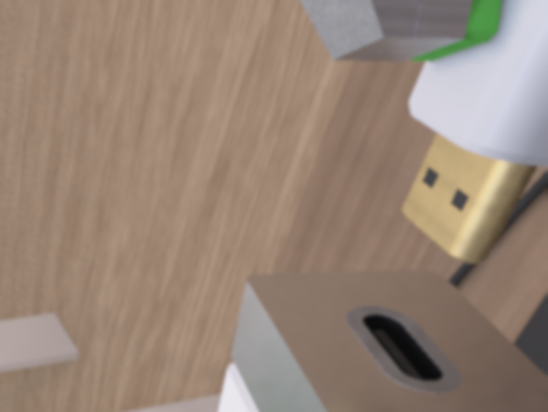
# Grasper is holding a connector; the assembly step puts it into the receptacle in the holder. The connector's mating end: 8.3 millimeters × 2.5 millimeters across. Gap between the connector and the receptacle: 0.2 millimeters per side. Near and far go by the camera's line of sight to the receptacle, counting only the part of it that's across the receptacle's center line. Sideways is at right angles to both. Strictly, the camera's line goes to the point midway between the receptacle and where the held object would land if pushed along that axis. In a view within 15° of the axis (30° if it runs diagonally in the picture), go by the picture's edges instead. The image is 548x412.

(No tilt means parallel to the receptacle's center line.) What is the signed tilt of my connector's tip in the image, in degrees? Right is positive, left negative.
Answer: -6°
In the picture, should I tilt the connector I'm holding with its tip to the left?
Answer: No
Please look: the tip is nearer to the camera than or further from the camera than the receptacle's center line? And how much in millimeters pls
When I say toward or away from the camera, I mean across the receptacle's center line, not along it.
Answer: 0.1 mm further
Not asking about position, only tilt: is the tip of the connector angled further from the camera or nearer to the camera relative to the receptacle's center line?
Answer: Nearer
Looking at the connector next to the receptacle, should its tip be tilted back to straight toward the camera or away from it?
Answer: Its tip should be tilted back away from the camera.
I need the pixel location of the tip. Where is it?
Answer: [440, 235]
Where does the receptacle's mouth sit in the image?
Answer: [400, 346]
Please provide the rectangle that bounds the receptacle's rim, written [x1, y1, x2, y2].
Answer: [362, 314, 443, 381]
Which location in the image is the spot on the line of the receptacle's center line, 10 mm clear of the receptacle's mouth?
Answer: [445, 224]
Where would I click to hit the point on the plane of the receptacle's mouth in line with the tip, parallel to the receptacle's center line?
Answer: [400, 345]
